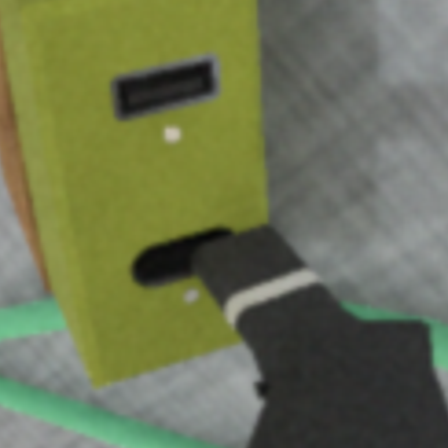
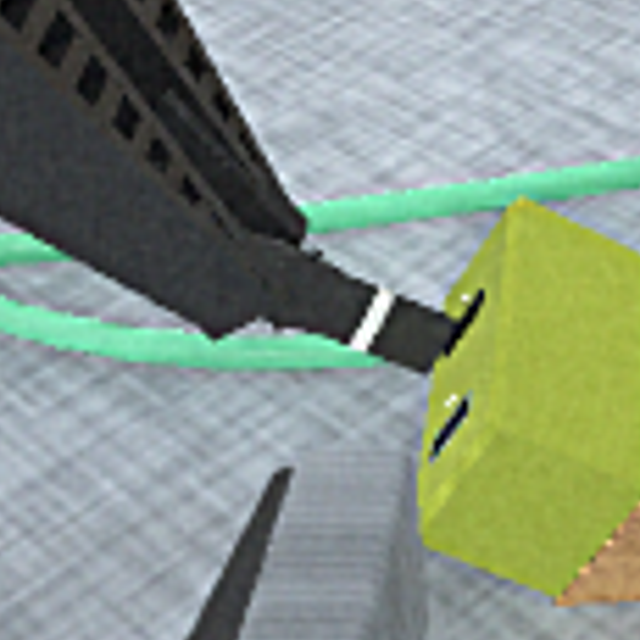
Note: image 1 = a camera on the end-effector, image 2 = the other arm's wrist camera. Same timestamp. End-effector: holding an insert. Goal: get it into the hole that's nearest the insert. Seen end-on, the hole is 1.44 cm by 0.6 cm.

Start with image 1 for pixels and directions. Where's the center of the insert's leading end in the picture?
(233, 247)

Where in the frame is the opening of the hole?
(185, 257)

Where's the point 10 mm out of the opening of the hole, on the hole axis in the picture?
(211, 300)

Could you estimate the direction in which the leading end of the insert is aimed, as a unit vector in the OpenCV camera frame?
[-0.53, -0.48, 0.70]

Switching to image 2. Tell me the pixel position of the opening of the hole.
(463, 324)

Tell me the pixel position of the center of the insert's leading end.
(440, 347)

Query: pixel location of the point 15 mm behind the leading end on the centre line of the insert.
(360, 315)

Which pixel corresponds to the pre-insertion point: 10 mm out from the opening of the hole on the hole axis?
(410, 300)

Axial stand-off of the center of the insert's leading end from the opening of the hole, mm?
0.9 mm

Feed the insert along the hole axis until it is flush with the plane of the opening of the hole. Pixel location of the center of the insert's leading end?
(445, 349)

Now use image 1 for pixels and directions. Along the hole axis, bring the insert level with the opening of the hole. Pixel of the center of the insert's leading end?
(231, 244)

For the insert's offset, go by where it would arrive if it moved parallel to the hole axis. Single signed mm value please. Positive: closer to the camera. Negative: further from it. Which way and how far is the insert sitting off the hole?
-2.3

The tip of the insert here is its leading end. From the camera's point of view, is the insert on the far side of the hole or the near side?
The far side

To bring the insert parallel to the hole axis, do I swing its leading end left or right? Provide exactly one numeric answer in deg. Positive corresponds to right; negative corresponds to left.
3

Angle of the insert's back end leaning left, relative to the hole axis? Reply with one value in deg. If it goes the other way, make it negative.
-3

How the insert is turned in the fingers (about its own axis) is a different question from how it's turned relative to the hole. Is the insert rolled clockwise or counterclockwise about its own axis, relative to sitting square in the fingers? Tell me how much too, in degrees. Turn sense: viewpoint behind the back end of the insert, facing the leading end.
2 degrees counterclockwise

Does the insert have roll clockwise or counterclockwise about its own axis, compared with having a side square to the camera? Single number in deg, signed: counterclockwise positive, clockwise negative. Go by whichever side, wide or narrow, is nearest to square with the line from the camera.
-24

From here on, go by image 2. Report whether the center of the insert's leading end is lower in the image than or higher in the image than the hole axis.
lower

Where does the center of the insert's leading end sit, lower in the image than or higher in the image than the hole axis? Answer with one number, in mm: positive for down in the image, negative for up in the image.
5.2
